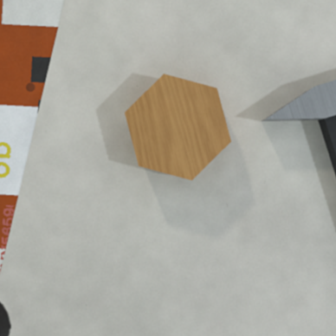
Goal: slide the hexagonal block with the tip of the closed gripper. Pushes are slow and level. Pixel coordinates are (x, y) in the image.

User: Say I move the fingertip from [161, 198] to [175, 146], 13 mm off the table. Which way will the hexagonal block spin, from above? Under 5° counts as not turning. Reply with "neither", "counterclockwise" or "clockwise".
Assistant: neither
